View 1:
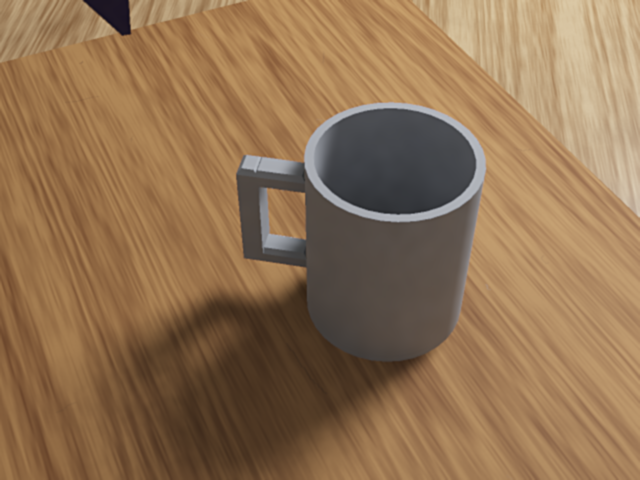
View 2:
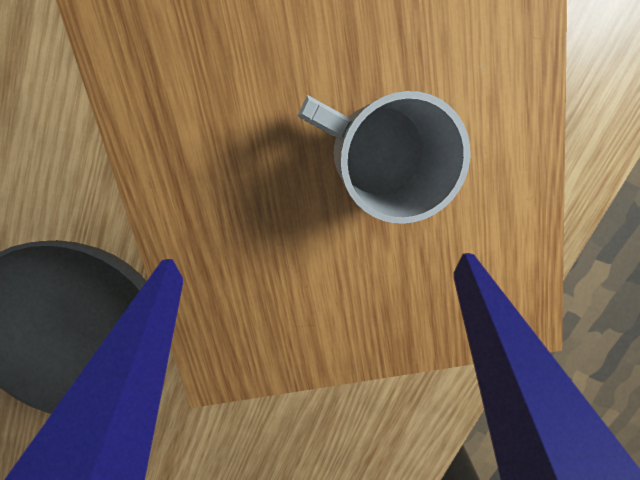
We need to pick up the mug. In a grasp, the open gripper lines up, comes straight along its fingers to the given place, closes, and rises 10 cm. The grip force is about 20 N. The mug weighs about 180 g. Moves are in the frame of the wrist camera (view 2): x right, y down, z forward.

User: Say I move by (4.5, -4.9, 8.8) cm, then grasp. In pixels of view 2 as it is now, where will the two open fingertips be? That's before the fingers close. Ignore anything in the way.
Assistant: (321, 166) and (478, 163)

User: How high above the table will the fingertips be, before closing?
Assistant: 7.8 cm

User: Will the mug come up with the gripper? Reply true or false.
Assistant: true

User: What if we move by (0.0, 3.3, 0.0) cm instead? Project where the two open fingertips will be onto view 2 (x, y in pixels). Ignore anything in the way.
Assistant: (177, 375) and (458, 369)

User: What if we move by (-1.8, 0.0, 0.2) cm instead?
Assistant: (122, 268) and (397, 262)
